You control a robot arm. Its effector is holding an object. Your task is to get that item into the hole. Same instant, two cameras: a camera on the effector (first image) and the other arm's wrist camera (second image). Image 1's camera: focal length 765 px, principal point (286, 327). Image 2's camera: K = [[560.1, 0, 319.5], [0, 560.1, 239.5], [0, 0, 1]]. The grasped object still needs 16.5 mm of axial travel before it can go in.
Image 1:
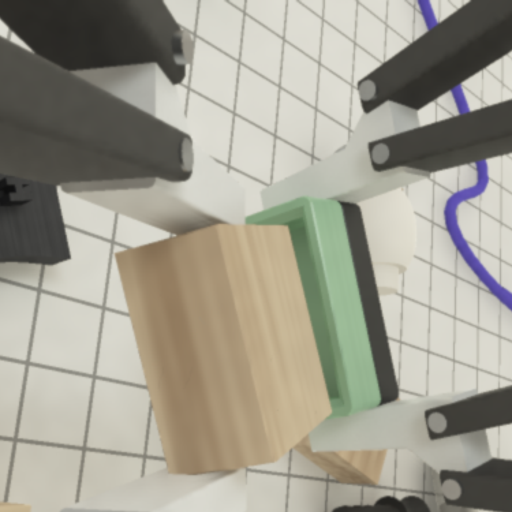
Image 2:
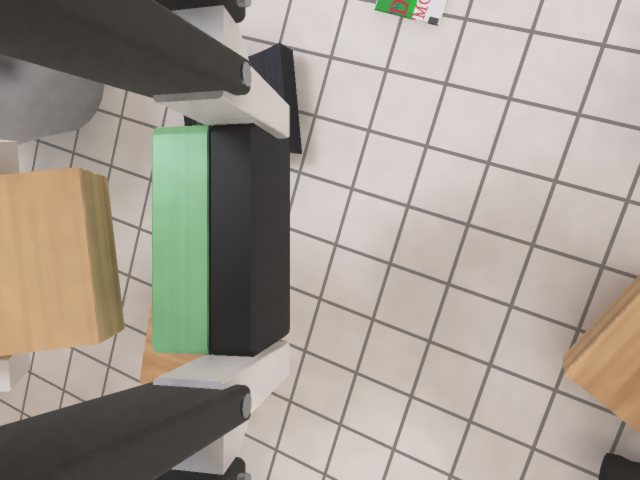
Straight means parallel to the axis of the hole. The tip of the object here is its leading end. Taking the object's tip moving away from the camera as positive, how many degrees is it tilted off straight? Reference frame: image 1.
16°

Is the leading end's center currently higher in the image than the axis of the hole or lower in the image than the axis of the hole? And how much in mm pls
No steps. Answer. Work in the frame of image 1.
lower, 2 mm

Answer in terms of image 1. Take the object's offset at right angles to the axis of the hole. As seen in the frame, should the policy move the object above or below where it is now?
Above

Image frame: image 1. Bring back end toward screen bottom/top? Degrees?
Toward screen top, 5°

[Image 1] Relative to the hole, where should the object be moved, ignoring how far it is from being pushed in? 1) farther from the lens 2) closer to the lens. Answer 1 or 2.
1

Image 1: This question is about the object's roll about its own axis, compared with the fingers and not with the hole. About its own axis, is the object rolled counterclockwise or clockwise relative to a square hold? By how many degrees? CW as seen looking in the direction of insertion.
counterclockwise, 11 degrees

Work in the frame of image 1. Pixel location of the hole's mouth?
(277, 317)

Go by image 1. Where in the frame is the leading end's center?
(266, 329)

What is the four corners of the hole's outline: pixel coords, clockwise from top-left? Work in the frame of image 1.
(223, 241), (298, 216), (335, 399), (257, 412)

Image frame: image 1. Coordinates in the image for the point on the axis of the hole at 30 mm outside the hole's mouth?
(194, 324)

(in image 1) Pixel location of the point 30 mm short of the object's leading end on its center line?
(211, 349)

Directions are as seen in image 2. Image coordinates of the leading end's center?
(104, 254)

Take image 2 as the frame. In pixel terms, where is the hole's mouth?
(181, 239)

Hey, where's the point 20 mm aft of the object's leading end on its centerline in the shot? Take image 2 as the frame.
(20, 263)

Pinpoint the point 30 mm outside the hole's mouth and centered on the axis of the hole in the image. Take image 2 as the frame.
(76, 239)

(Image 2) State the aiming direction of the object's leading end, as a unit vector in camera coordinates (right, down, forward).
[0.99, -0.11, 0.06]

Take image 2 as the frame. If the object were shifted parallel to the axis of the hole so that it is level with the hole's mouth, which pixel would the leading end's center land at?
(166, 254)

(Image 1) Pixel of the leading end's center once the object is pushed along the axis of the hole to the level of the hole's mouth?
(308, 324)

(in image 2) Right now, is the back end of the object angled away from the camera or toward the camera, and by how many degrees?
Toward the camera, 15 degrees
